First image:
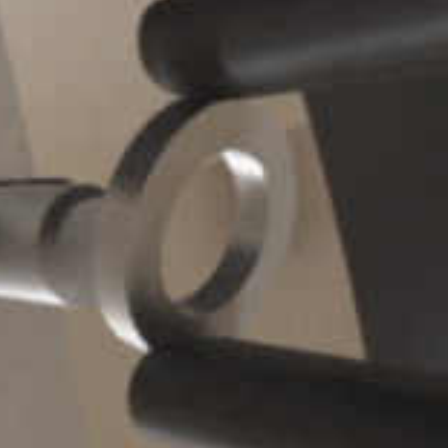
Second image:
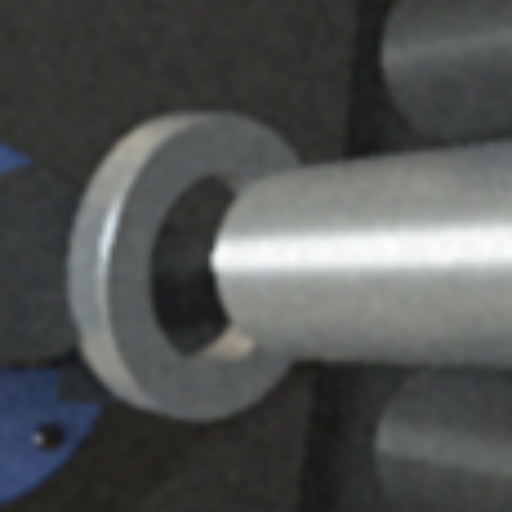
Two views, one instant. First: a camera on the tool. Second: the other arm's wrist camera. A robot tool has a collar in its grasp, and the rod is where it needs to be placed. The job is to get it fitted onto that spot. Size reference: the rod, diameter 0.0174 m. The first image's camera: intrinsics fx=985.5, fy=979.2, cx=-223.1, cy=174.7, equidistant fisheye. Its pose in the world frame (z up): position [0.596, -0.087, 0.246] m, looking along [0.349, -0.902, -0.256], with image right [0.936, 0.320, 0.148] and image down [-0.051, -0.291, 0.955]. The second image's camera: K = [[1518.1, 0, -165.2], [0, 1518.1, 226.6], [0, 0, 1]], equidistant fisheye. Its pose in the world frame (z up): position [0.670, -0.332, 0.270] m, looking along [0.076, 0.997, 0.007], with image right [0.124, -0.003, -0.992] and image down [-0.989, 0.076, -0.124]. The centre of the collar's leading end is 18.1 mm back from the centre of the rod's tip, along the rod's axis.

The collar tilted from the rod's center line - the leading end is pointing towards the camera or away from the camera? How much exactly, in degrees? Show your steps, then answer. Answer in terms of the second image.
Leading end at [221, 268]
10 mm back along its center line: [159, 259]
If it were straight, that would be at [176, 270]
The difference has a component of 17.6 px towards the camera
At about 7.87 px/mm, that's 17.6 / 7.87 = 2.2 mm
Its rear end leans asin(2.2 / 10) = 13° that way, so its leading end points away from the camera
Answer: away, 13°
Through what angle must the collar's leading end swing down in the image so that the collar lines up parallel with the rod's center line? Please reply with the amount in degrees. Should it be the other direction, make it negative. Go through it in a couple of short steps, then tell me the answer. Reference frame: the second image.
Leading end at [221, 268]
10 mm back along its center line: [159, 259]
If it were straight, that would be at [176, 270]
The difference has a component of 11.5 px up in the image
At about 9.01 px/mm, that's 11.5 / 9.01 = 1.3 mm
Its rear end leans asin(1.3 / 10) = 7° that way, so its leading end points down in the image
Answer: -7
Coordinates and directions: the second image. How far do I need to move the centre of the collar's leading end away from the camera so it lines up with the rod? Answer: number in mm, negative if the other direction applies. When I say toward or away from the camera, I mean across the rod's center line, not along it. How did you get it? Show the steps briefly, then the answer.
The second image: leading end at [221, 268], rod at [284, 264]
The first image: leading end at [185, 223], rod at [95, 246]
Let g be the gap along the axis, d the offset away from the second image's camera, and s the offset downward in the second image
s ≈ 0.3 mm
In the second image it looks 6.8 mm out along the axis: 0.54 g - 0.84 d = 6.8
In the first image it looks -3.6 mm across the axis (down is positive): -1.0 d - 0.02 s = -3.6
Solving: g = 18.2 mm, d = 3.6 mm
Answer: -3.6
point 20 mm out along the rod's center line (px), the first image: [196, 253]
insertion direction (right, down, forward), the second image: [0.27, -0.04, -0.96]
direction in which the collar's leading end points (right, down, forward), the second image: [0.48, 0.09, -0.87]
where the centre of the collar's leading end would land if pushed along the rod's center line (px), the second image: [316, 266]
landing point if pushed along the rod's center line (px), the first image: [96, 220]
